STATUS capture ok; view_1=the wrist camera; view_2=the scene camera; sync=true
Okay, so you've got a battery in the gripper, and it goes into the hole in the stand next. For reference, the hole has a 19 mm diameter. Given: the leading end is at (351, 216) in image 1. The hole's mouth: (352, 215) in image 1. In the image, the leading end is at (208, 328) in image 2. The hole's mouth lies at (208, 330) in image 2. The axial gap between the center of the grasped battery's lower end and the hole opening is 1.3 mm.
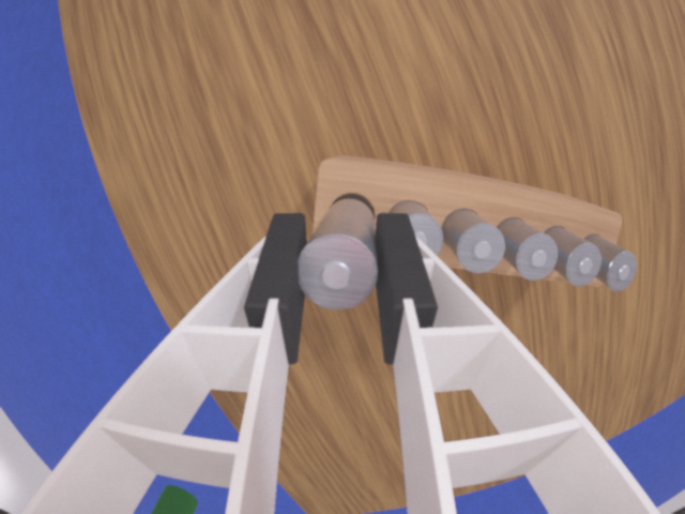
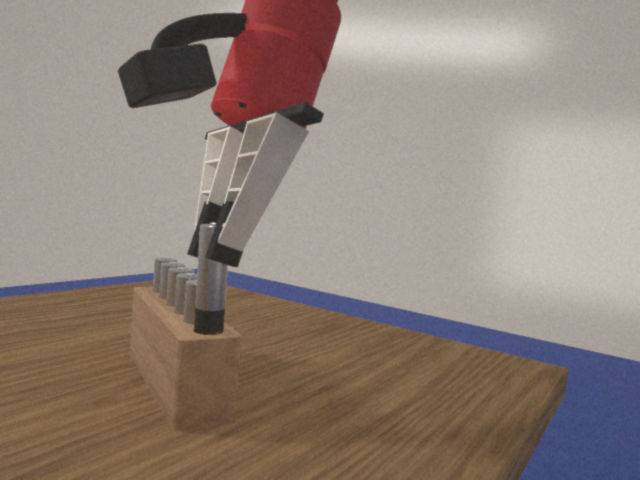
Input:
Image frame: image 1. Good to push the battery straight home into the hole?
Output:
Yes. It's lined up and straight, so slide it straight in.
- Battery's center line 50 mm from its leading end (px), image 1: (341, 253)
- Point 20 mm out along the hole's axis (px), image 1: (349, 226)
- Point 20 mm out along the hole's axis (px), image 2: (210, 299)
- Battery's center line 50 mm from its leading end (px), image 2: (213, 249)
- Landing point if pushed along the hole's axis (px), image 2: (208, 330)
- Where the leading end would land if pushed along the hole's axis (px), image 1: (351, 215)
